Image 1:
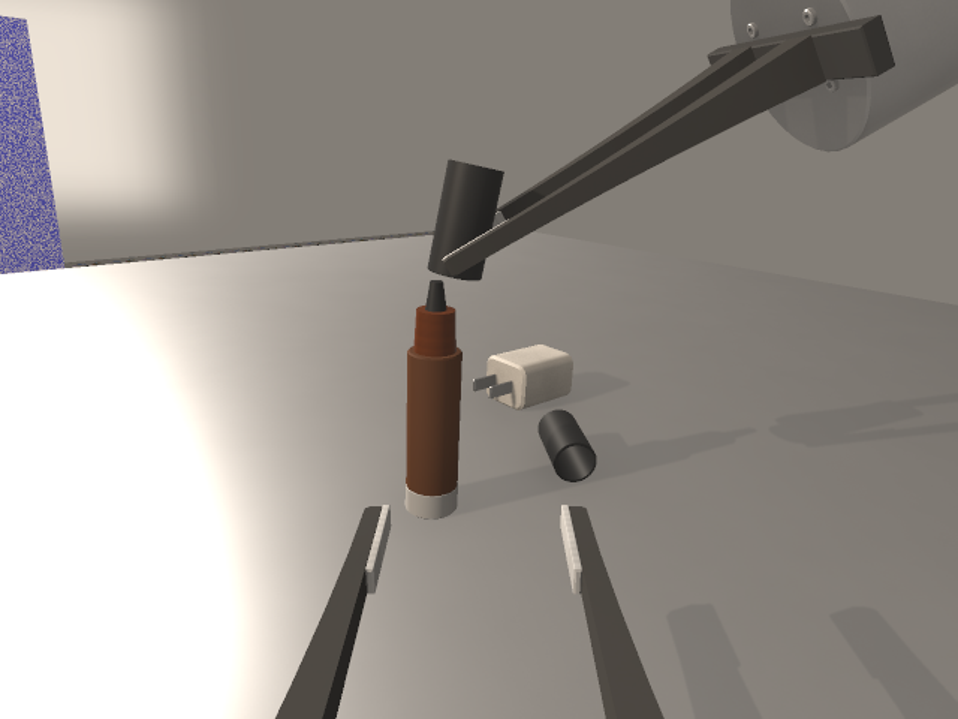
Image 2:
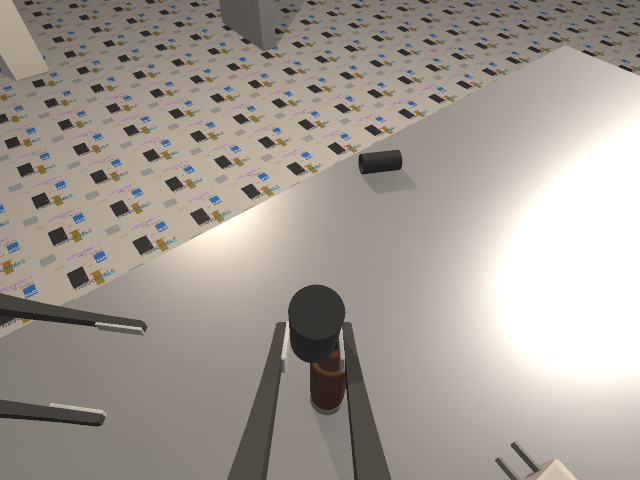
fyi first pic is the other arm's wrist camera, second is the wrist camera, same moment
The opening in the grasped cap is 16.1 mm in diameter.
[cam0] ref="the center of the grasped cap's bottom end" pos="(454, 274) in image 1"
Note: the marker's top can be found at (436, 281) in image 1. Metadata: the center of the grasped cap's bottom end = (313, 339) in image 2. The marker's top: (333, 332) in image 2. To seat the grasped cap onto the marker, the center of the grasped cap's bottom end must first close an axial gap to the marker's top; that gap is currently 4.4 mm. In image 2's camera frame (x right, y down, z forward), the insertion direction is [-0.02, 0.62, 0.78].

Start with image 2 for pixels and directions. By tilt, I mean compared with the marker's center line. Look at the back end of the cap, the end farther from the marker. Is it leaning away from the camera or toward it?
Toward it
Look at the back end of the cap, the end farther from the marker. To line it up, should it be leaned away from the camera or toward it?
Away
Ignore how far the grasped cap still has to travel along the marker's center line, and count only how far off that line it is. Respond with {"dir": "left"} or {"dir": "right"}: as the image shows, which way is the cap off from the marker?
{"dir": "left"}
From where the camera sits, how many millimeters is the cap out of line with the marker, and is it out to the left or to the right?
8 mm, to the left
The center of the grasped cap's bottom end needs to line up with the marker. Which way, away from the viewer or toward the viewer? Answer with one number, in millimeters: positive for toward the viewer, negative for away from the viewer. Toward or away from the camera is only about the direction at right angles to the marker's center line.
-6
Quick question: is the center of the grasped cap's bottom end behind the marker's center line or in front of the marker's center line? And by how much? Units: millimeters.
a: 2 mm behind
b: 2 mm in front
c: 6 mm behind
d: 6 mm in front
d
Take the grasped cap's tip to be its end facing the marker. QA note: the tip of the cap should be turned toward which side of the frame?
Right
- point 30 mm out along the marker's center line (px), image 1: (438, 192)
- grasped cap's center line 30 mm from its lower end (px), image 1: (472, 183)
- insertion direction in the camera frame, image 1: [-0.05, 0.95, 0.32]
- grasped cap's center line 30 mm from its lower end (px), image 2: (316, 316)
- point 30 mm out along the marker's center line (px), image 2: (337, 295)
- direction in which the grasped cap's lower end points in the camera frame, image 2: [-0.05, 0.48, 0.87]
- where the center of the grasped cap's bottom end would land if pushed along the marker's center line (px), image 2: (313, 344)
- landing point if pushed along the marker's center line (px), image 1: (454, 286)
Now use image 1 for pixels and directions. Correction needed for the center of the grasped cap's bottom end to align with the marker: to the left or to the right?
left
